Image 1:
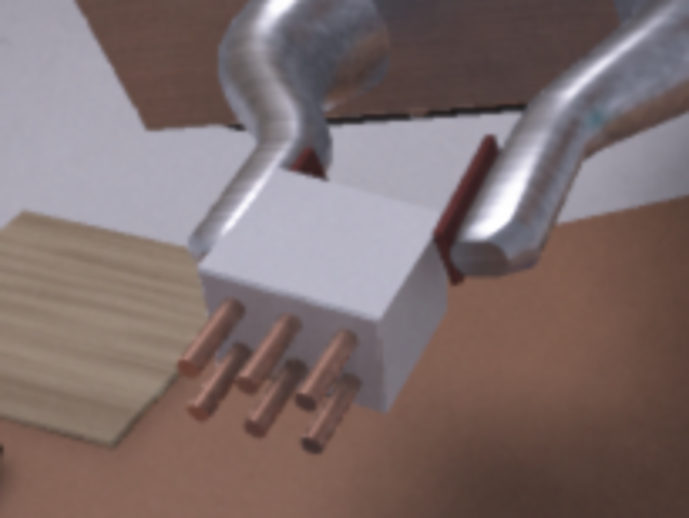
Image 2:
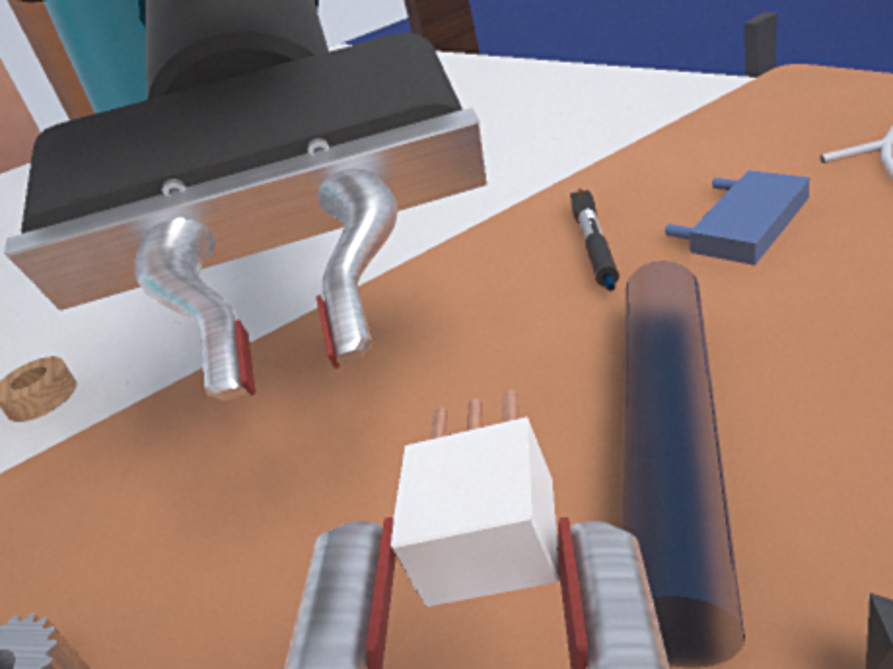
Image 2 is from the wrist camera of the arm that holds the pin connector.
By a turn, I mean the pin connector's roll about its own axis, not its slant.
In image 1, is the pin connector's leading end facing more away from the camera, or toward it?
Toward
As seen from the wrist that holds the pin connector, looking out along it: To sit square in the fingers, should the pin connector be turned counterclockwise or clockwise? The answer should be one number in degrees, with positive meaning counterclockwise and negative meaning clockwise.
-19
